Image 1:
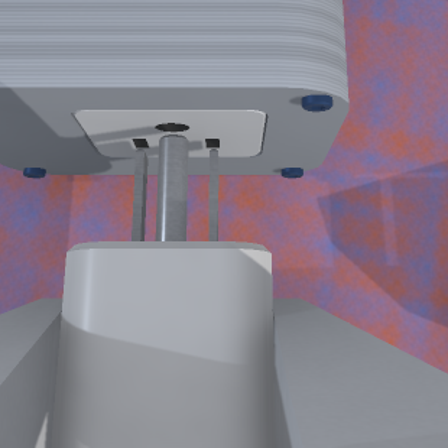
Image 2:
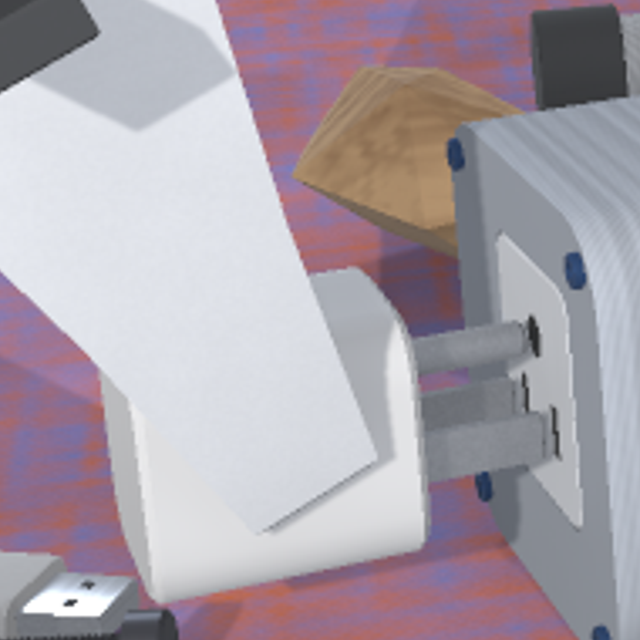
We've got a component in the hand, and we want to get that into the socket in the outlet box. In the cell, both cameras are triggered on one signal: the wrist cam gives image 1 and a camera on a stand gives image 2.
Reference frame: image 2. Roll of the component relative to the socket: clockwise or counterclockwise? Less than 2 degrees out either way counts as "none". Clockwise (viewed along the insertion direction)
none

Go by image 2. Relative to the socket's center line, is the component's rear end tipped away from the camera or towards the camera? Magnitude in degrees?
0 degrees

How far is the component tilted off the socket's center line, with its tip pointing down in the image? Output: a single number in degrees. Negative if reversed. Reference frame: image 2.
0

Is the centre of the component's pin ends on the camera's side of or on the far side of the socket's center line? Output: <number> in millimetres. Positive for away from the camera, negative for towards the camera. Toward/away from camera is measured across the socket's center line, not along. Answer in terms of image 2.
0

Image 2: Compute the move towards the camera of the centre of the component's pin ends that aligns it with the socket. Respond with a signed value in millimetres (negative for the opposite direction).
0
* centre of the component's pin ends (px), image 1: (176, 145)
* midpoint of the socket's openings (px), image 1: (174, 136)
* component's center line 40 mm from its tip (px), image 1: (168, 409)
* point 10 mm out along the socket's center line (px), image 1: (173, 195)
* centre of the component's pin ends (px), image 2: (525, 380)
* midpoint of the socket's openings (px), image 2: (537, 378)
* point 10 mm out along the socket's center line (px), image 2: (463, 392)
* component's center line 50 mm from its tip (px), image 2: (137, 454)
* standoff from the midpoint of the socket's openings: 2 mm
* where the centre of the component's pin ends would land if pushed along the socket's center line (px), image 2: (538, 377)
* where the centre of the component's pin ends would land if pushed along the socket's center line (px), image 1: (176, 136)
